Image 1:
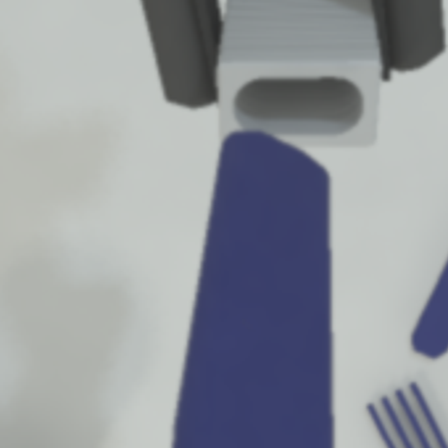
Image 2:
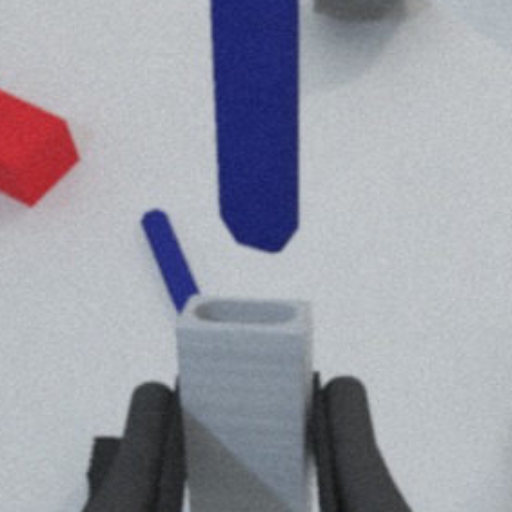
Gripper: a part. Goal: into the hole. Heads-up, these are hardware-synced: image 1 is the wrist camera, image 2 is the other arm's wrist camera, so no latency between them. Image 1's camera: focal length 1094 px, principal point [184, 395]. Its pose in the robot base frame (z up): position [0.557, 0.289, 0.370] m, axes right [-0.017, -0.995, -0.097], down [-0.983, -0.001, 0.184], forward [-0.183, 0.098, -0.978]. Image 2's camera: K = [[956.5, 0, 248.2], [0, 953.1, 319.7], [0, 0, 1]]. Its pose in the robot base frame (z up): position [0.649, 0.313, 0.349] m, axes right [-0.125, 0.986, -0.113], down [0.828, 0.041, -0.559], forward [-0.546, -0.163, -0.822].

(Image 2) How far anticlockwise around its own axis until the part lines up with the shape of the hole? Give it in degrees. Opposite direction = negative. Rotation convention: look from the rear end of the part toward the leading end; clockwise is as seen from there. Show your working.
Across its leading end, its midline runs from [237, 239] to [281, 251]
Matched to the hole, that would run from [232, 244] to [285, 246]
So it's rolled about 26° clockwise
=> 26

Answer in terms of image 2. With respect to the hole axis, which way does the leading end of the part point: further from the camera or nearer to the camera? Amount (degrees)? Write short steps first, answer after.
If it were straight, the part would be seen about 68° from end-on
It's seen about 65° from end-on
Its rear end leans 68 - 65 = 3° nearer to the camera, so its leading end points further from the camera
=> Further, 3°

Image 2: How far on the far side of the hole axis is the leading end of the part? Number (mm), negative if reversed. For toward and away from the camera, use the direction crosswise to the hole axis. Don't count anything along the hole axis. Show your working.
Image 2: leading end at [259, 245], hole at [244, 312]
Image 1: leading end at [276, 150], hole at [298, 107]
Let g be the gap along the axis, d the offset away from image 2's camera, and s the offset to the right in image 2
s ≈ 2.6 mm
In image 2 it looks 9.9 mm out along the axis: 0.9 g + 0.44 d = 9.9
In image 1 it looks 4.9 mm out along the axis: 0.43 g + 0.89 d + 0.15 s = 4.9
Solving: g = 11.2 mm, d = -0.3 mm
=> -0.3

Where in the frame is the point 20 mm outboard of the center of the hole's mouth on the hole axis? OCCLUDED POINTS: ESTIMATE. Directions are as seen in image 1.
[298, 187]

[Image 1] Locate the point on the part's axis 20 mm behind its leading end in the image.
[270, 234]

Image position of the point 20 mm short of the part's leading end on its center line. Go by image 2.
[256, 115]

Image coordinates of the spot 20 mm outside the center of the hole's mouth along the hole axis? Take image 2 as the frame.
[239, 189]

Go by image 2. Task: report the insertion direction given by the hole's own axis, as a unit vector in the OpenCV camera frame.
[0.04, 0.90, 0.44]

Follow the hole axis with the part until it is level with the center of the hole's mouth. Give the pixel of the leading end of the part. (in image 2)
[261, 312]

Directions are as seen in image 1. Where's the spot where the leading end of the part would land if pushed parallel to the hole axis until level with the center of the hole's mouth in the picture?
[277, 108]
